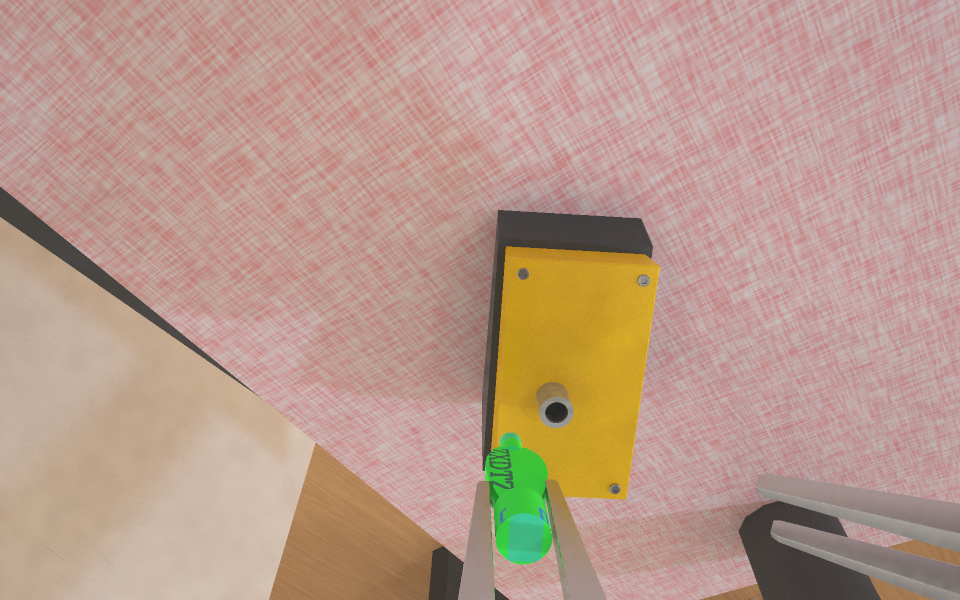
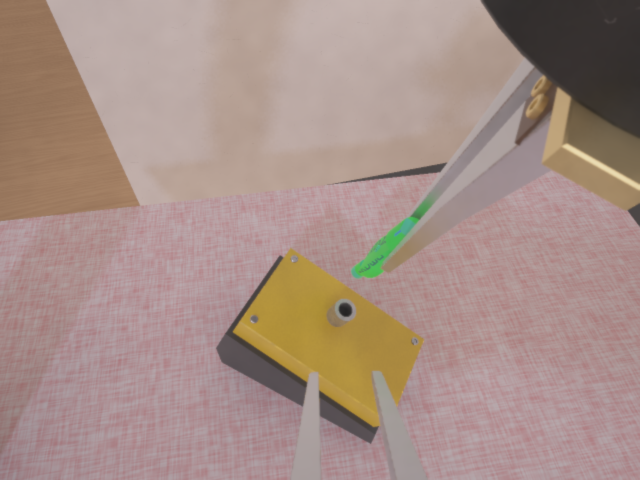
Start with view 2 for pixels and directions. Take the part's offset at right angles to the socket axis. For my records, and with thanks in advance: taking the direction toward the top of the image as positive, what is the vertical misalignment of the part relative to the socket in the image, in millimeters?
+17.6 mm
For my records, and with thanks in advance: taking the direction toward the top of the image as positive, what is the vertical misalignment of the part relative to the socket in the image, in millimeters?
+17.6 mm
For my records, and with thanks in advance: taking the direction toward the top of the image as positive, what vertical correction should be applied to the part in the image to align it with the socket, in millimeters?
-17.6 mm
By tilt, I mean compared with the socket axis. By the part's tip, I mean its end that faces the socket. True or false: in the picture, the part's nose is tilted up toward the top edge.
True
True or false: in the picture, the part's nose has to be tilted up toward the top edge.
False
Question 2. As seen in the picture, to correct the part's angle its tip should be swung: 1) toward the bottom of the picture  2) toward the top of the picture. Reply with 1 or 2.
1
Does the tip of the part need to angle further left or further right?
Further right
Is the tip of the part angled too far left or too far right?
Too far left
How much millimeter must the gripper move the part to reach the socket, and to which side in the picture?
2.6 mm to the left
